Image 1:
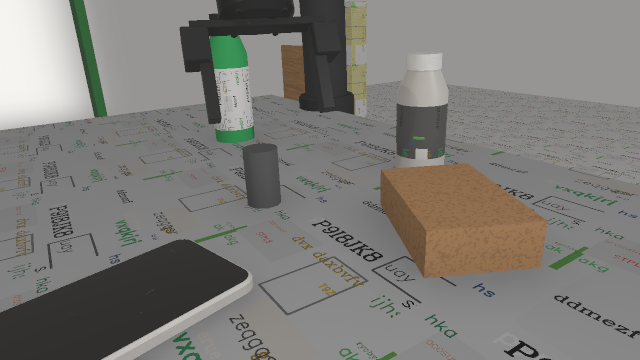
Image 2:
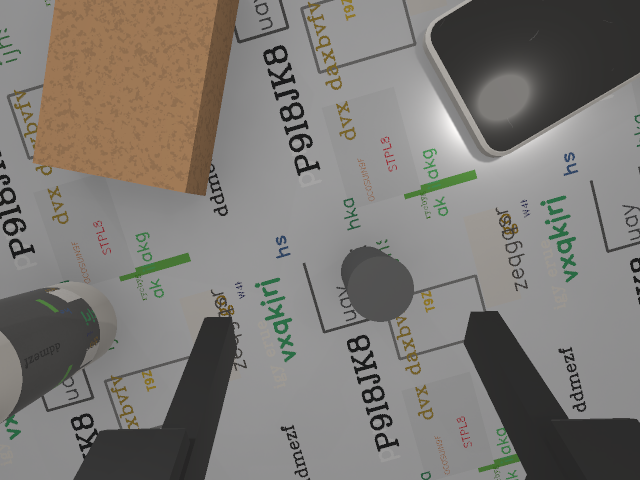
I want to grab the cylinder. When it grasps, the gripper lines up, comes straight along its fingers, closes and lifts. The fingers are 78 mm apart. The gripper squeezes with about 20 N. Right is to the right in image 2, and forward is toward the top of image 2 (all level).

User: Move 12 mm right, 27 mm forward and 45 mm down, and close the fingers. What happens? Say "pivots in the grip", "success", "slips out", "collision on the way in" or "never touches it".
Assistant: success

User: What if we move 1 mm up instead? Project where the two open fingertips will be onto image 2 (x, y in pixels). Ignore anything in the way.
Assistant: [234, 332] and [467, 327]

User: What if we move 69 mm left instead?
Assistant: [28, 331] and [260, 326]

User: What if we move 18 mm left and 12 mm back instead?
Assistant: [182, 366] and [412, 361]

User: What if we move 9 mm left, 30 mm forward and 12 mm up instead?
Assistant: [192, 244] and [454, 239]
